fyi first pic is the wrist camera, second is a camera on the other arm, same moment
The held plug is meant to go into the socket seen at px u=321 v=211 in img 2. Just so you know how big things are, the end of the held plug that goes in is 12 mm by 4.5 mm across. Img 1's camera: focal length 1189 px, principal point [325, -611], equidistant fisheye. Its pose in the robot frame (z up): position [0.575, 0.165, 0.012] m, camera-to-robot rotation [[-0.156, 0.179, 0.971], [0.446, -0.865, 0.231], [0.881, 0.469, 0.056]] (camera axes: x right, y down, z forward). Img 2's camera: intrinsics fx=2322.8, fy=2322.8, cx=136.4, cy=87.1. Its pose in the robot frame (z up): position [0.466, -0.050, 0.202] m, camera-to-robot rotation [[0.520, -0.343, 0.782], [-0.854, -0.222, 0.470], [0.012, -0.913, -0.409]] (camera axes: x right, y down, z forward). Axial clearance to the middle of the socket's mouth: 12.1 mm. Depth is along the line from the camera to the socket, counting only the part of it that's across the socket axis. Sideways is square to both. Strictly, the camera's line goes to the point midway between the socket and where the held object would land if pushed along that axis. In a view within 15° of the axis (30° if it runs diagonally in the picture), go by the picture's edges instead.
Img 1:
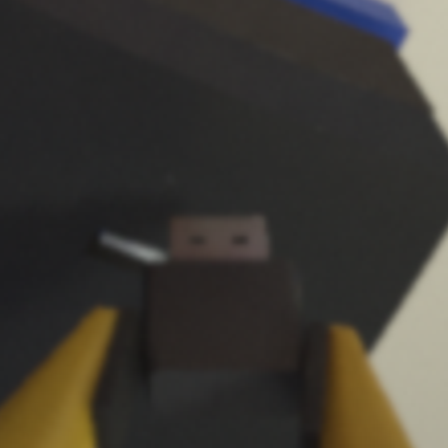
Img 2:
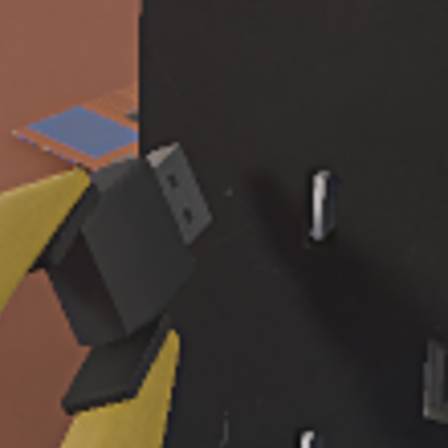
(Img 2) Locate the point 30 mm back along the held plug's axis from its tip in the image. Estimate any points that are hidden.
[90, 277]

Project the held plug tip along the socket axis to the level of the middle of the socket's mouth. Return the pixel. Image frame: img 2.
[226, 153]

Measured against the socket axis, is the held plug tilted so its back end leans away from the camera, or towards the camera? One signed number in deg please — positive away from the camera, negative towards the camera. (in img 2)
-5

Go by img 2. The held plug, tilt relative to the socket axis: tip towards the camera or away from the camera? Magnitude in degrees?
Away, 5 degrees

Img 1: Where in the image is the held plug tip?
[217, 229]

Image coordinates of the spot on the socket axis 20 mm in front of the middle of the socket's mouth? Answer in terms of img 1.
[132, 331]

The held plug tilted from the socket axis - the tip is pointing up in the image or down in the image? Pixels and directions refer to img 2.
Up

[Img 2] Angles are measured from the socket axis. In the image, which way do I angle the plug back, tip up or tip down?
Tip down

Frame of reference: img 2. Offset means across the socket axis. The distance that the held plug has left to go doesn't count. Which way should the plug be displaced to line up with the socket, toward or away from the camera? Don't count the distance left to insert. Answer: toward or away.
toward

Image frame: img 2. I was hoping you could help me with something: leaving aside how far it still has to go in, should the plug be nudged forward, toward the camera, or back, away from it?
forward

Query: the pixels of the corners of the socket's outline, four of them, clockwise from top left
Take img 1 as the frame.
[96, 227], [179, 259], [164, 284], [82, 253]

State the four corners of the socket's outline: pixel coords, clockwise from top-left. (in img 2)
[306, 167], [339, 175], [335, 255], [303, 246]

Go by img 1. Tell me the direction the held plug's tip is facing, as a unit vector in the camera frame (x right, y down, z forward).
[-0.11, 0.07, 0.99]

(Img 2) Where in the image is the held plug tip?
[183, 185]

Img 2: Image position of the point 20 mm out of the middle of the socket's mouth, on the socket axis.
[252, 268]

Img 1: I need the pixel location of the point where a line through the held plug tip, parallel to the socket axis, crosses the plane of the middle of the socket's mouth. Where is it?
[211, 188]

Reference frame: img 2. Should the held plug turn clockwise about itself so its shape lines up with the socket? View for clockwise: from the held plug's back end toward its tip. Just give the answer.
Yes

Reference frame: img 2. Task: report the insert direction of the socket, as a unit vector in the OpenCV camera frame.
[0.52, -0.34, 0.78]

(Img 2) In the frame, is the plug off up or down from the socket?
up

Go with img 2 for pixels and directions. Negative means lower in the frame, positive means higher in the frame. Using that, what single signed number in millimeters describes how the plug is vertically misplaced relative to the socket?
+14.9 mm

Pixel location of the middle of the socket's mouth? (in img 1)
[130, 256]

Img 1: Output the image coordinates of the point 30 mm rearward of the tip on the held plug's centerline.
[226, 377]
